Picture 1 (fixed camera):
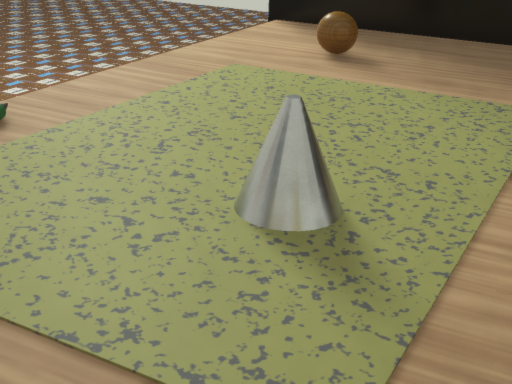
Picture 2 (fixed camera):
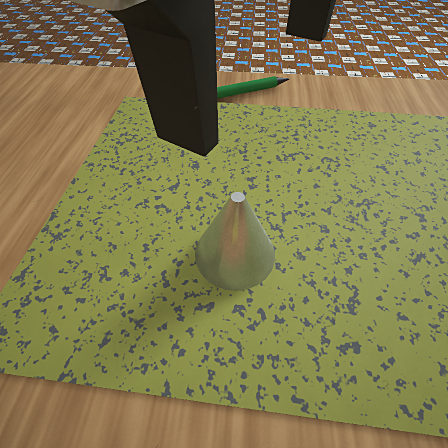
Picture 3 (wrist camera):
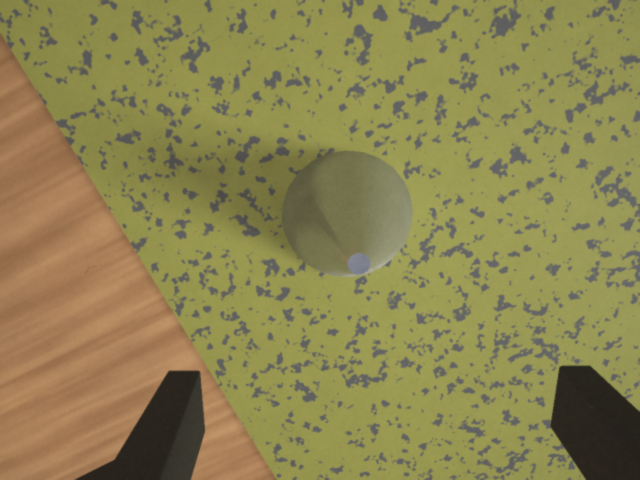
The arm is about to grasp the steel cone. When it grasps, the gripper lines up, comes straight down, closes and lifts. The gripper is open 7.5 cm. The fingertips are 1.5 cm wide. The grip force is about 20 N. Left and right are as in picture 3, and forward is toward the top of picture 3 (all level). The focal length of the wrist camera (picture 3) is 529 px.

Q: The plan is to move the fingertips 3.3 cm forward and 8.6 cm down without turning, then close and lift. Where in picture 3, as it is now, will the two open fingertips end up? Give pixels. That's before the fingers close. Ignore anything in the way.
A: (244, 172) and (459, 170)

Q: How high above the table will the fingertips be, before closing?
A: 3.8 cm

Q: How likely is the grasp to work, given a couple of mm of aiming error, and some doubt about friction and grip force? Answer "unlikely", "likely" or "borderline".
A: unlikely
